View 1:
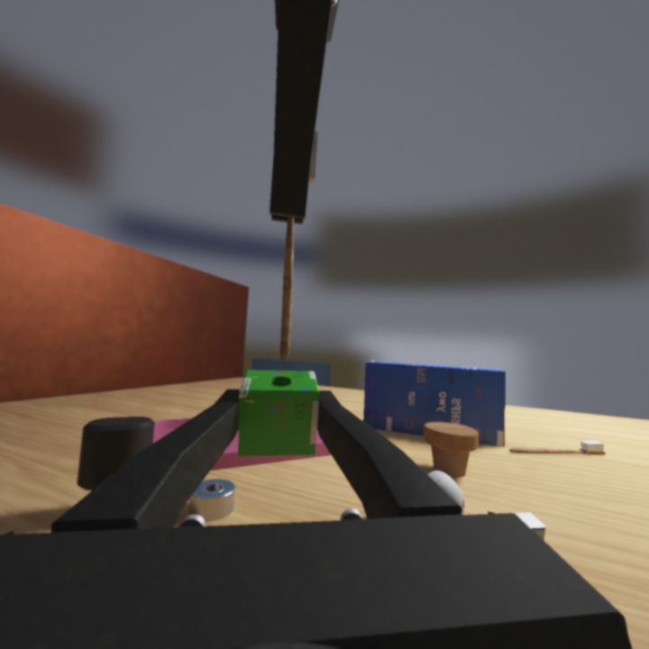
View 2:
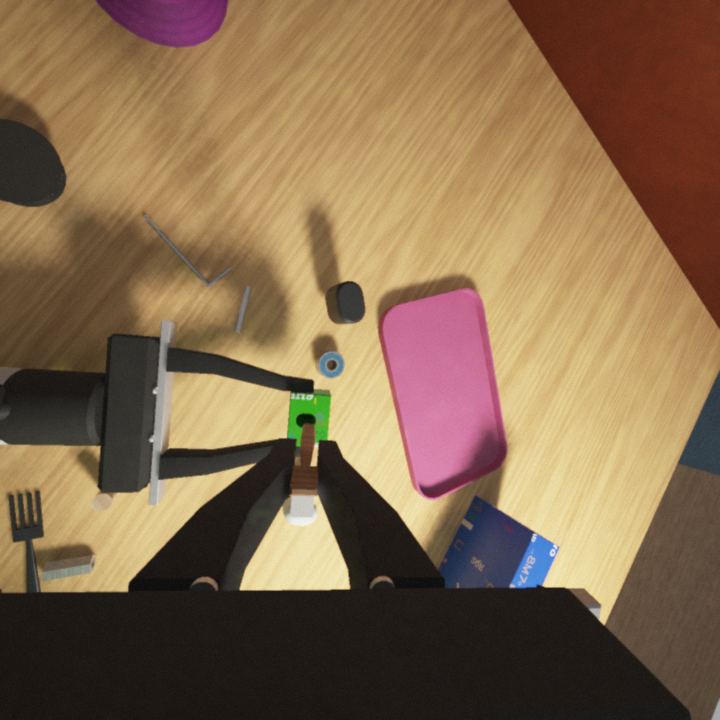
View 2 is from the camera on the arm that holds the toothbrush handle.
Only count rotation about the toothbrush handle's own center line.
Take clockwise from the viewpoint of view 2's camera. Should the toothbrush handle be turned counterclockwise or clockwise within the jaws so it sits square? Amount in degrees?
0°
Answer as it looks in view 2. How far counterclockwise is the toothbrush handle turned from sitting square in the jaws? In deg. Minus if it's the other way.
0
